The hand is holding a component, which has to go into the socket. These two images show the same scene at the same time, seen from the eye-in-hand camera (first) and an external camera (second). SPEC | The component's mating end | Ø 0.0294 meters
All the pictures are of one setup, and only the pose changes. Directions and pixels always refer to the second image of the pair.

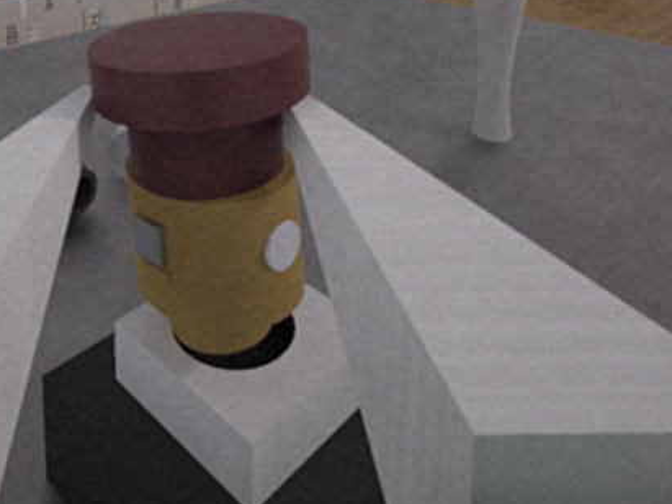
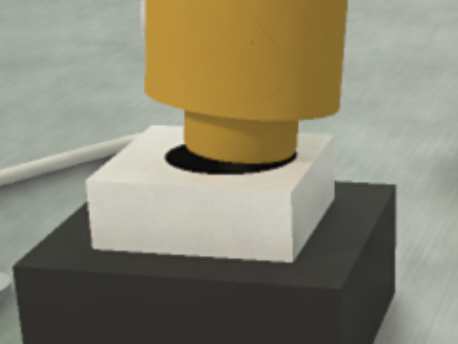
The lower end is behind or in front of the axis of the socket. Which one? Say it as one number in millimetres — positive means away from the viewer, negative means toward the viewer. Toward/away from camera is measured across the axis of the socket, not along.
+2
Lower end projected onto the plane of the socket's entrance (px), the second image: [240, 153]

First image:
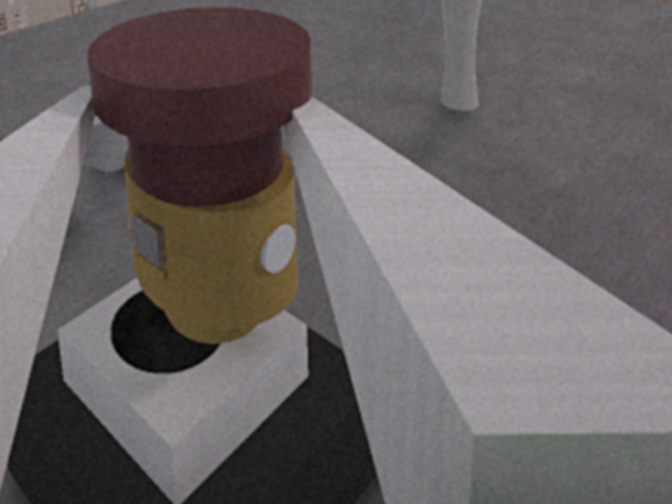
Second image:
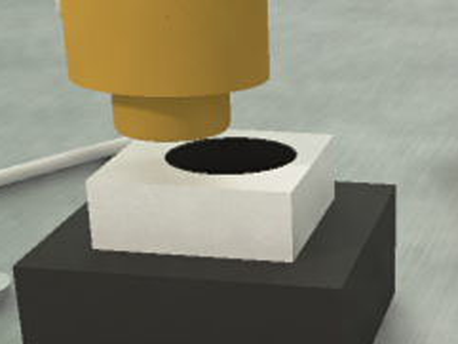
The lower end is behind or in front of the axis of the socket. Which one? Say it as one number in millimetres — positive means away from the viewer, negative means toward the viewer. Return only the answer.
-4
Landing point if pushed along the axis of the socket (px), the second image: [175, 161]

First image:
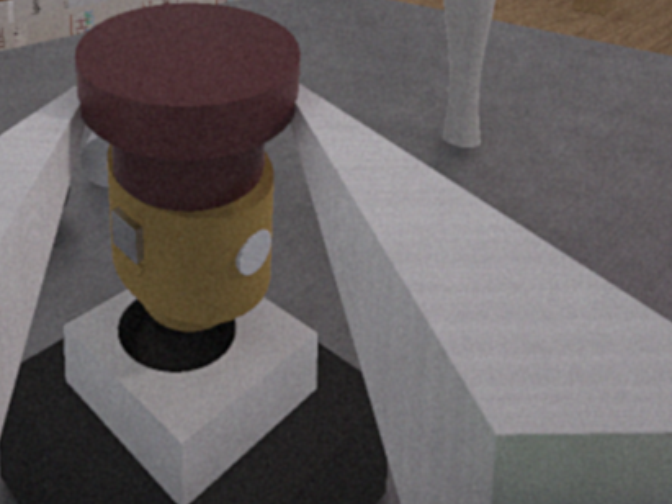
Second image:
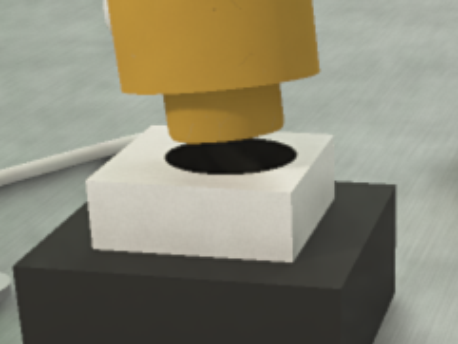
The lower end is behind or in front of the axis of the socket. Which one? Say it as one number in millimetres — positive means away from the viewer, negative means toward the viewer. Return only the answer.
-6
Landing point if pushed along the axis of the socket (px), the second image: [229, 162]

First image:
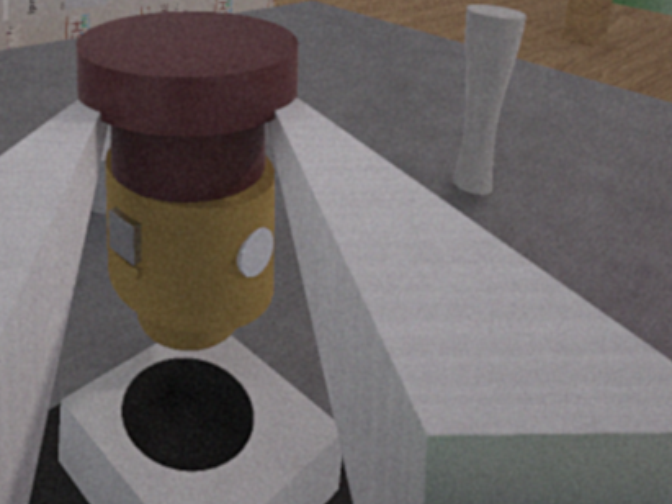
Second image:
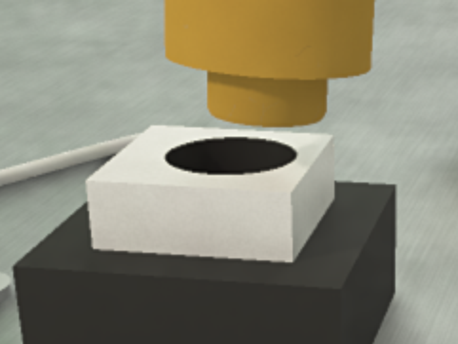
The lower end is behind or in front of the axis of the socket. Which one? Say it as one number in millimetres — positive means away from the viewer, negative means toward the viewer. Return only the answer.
-14
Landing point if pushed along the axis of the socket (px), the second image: [268, 170]

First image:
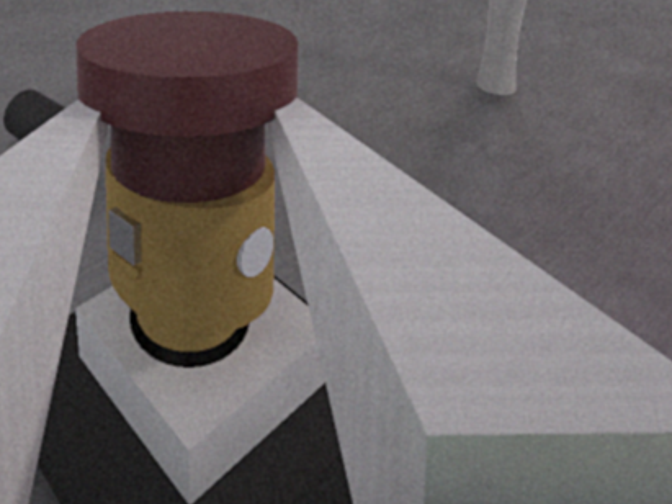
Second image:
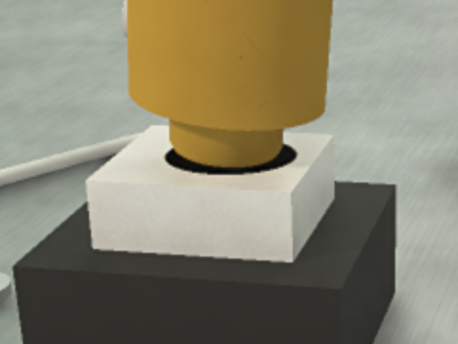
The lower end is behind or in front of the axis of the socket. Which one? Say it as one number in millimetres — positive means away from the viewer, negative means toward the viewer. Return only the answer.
+2
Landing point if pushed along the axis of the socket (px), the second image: [226, 153]
